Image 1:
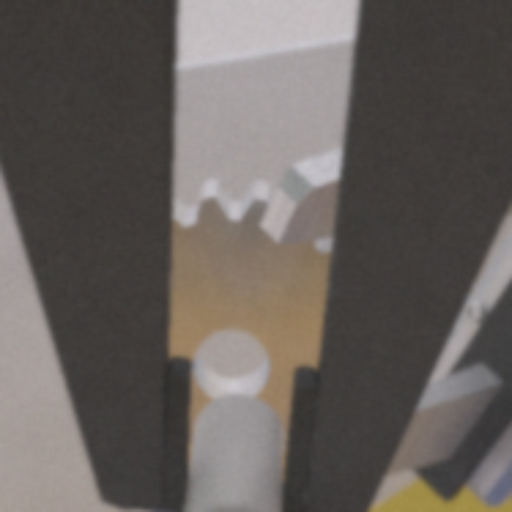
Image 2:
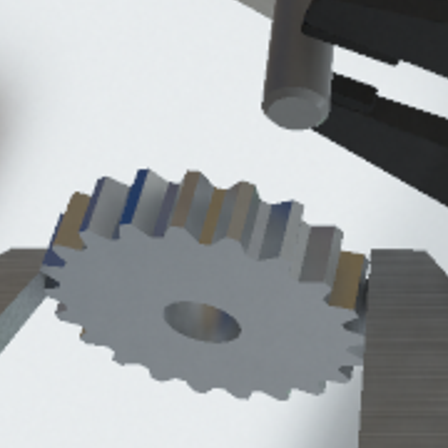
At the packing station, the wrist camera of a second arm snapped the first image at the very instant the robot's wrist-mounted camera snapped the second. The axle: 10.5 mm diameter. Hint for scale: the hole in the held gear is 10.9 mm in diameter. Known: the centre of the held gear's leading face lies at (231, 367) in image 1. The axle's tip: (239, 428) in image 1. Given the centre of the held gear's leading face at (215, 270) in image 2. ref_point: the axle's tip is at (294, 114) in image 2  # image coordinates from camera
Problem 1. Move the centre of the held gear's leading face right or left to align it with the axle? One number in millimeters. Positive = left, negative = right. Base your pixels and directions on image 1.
-1.6
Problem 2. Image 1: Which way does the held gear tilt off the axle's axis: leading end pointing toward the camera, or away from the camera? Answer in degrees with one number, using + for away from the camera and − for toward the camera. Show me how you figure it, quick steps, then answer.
Leading end at (231, 367)
10 mm back along its center line: (233, 339)
If it were straight, that would be at (234, 332)
The difference has a component of 7.6 px away from the camera
At about 6.17 px/mm, that's 7.6 / 6.17 = 1.2 mm
Its tail end leans asin(1.2 / 10) = 7° that way, so its leading end points toward the camera
So: -7
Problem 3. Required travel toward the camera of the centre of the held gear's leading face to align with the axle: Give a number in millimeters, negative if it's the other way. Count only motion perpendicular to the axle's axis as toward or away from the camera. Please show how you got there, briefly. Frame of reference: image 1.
Image 1: leading end at (231, 367), axle at (239, 428)
Image 2: leading end at (215, 270), axle at (294, 114)
Let g be the gap along the axis, d the offset away from image 1's camera, and s the offset to the right in image 1
s ≈ -1.6 mm
In image 1 it looks 8.4 mm out along the axis: 0.55 g - 0.84 d - 0.01 s = 8.4
In image 2 it looks 22.5 mm out along the axis: 0.79 g - 0.12 d - 0.6 s = 22.5
Solving: g = 28.6 mm, d = 8.7 mm
So: +8.7
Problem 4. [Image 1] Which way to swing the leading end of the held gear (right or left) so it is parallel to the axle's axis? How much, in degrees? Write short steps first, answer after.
Leading end at (231, 367)
10 mm back along its center line: (233, 339)
If it were straight, that would be at (234, 332)
The difference has a component of 0.6 px left
At about 6.65 px/mm, that's 0.6 / 6.65 = 0.1 mm
Its tail end leans asin(0.1 / 10) = 1° that way, so its leading end points right
So: left, 1 deg
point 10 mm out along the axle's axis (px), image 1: (242, 383)
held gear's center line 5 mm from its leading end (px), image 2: (207, 300)
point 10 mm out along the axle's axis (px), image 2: (289, 167)
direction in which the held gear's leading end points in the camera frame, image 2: [0.15, -0.80, 0.58]
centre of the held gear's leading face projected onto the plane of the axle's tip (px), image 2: (236, 107)
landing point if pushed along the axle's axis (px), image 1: (221, 487)
